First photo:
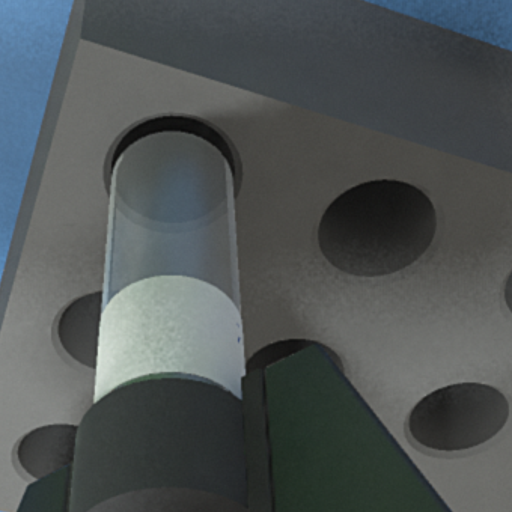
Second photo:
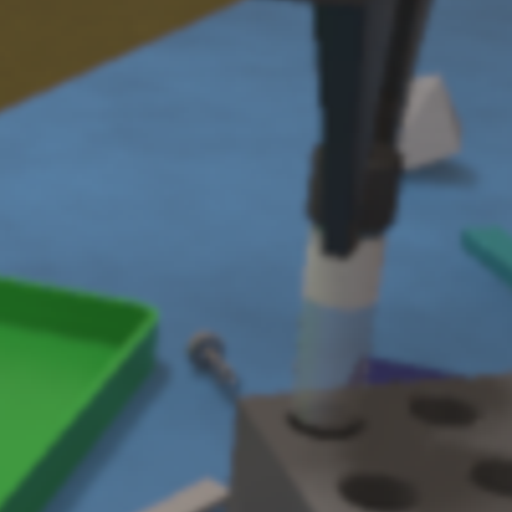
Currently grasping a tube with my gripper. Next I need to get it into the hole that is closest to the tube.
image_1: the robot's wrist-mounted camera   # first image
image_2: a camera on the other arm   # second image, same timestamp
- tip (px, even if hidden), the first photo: [172, 181]
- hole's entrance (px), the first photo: [172, 176]
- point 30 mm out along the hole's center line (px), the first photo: [172, 327]
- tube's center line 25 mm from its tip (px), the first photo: [171, 306]
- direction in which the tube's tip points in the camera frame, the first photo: [0.00, -0.74, 0.67]
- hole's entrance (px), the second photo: [325, 420]
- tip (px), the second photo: [325, 414]
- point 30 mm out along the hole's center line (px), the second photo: [340, 296]
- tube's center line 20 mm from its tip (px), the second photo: [335, 333]
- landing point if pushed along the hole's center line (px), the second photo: [324, 420]
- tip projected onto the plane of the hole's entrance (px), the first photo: [172, 175]
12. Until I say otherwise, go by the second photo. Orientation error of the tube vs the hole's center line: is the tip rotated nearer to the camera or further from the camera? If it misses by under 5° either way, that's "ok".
ok
